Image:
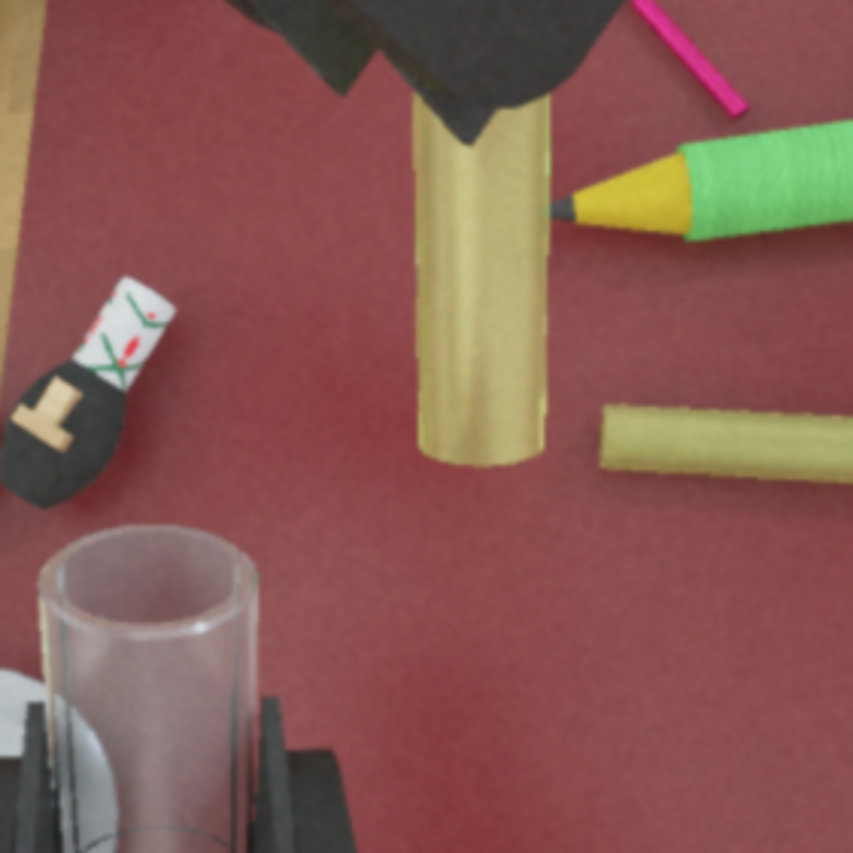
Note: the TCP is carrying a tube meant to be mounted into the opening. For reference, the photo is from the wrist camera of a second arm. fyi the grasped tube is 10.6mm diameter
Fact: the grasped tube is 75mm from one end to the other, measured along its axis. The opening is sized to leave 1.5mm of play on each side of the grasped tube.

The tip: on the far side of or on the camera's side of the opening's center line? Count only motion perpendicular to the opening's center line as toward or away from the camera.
Far side
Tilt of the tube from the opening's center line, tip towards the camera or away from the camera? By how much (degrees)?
5° towards
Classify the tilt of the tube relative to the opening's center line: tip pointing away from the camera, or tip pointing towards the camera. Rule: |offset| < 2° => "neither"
Towards
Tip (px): x=481, y=443
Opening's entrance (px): x=148, y=574
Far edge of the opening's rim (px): x=160, y=530
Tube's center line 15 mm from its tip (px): x=481, y=273
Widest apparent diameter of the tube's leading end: 123 px
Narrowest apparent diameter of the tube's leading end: 41 px
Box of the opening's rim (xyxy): [58, 530, 238, 623]
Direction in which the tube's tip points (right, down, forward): [0.07, 0.93, 0.35]
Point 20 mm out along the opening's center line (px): x=142, y=323
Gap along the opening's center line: 2.2 mm
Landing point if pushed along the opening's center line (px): x=478, y=466
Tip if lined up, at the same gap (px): x=147, y=548
